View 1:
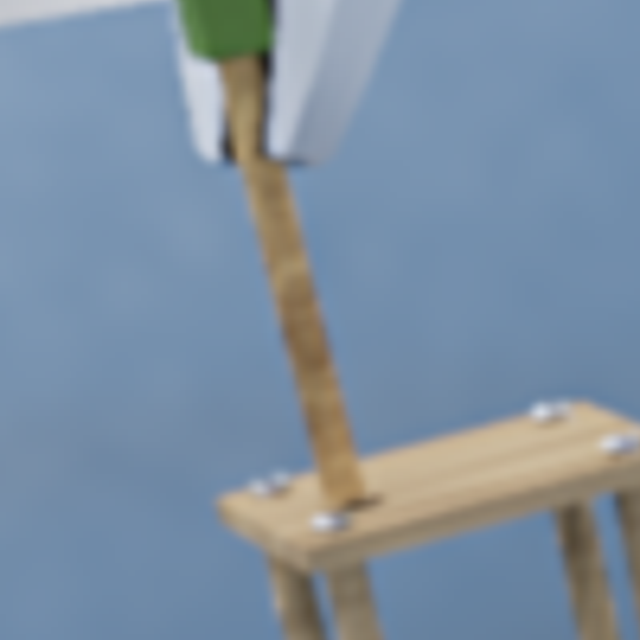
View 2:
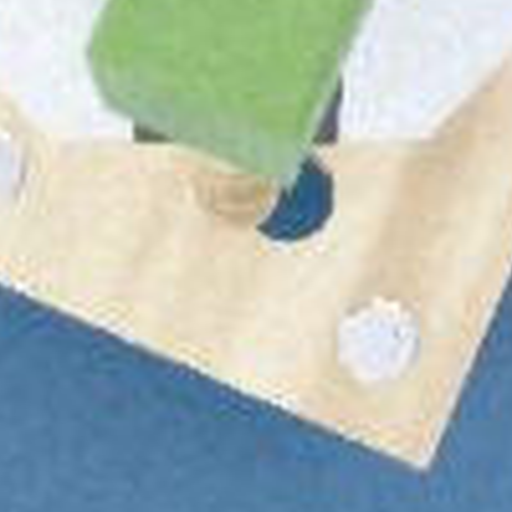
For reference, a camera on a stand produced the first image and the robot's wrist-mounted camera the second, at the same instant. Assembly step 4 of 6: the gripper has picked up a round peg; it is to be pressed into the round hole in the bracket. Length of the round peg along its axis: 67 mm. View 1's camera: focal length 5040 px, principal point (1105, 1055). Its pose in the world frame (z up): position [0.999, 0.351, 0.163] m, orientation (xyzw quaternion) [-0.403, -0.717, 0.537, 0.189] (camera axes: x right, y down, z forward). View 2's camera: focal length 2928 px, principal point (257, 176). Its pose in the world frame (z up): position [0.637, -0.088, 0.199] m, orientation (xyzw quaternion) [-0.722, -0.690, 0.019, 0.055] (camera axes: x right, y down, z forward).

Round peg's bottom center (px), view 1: (345, 496)
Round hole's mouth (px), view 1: (362, 504)
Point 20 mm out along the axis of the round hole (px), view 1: (325, 334)
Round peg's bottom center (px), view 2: (236, 188)
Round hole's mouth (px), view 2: (288, 193)
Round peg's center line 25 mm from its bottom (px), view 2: (236, 136)
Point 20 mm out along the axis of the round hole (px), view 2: (311, 154)
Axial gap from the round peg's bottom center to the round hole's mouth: 0.7 mm
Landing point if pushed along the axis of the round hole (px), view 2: (235, 189)
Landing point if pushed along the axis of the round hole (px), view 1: (346, 502)
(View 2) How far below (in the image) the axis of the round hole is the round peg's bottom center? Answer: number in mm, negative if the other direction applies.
-0.2
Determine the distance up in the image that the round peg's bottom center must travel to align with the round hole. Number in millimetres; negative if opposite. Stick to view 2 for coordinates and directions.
-0.2
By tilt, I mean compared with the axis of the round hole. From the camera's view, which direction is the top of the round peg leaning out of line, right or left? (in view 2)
Left
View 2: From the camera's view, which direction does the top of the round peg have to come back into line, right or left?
Right
